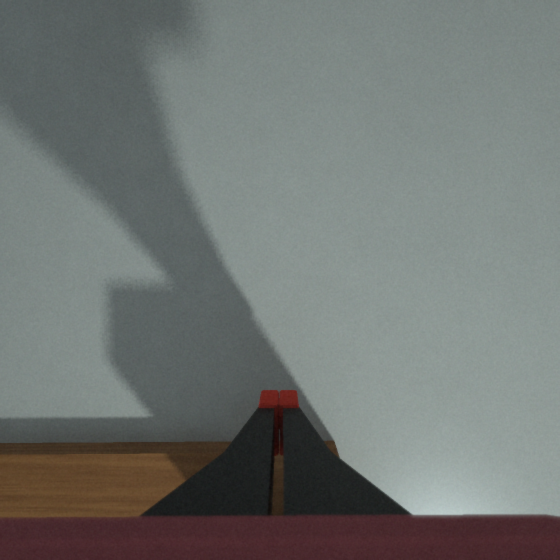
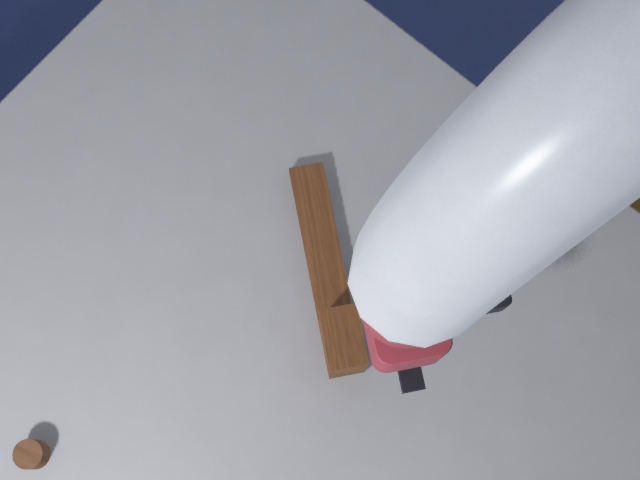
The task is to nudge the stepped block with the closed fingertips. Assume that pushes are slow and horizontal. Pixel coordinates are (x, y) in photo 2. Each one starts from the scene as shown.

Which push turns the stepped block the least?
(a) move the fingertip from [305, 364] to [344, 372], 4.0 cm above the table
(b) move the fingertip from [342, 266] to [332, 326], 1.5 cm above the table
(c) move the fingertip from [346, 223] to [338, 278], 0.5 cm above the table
(b)
